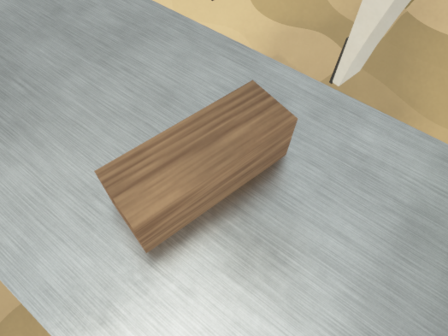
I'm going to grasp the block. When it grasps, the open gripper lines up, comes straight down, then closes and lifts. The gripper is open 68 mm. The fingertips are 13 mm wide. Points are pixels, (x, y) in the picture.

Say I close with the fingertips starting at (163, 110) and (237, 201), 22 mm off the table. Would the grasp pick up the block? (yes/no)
yes
